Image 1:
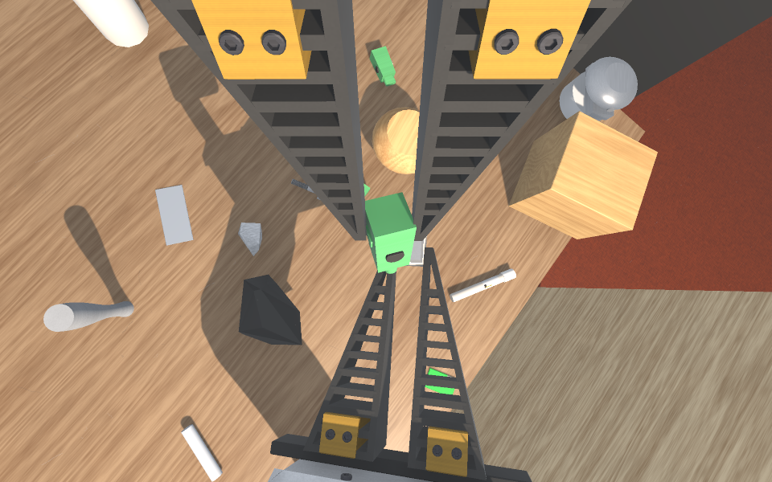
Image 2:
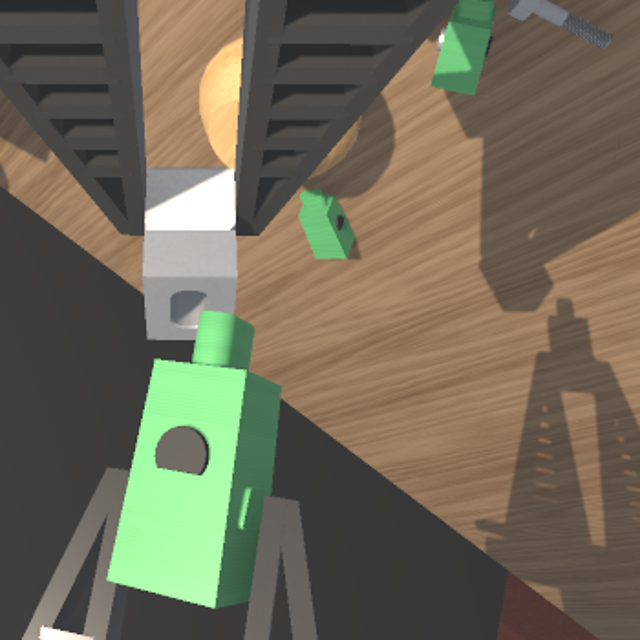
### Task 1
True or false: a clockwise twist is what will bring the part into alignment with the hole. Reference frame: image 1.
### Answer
True

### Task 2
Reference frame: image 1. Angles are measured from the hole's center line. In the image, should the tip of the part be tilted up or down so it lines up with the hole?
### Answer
up

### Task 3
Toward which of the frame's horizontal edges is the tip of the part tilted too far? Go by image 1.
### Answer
Toward the bottom edge

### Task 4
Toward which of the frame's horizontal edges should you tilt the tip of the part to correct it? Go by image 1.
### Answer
Toward the top edge

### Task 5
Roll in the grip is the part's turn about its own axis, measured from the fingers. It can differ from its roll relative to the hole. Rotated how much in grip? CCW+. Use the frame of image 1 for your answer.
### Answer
+16.9°

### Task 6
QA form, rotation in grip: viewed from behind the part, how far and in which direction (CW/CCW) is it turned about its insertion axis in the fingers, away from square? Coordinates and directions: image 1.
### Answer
16.9° CCW

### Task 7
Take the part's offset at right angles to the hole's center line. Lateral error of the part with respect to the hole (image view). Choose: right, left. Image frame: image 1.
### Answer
Left

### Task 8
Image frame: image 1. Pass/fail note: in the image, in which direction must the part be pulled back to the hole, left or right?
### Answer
Right

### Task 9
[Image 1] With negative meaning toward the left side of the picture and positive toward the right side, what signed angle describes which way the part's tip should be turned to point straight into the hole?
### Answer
+10.7°

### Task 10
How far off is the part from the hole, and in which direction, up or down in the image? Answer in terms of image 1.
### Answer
13.7 mm down

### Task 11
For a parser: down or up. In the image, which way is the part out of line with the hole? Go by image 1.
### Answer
down
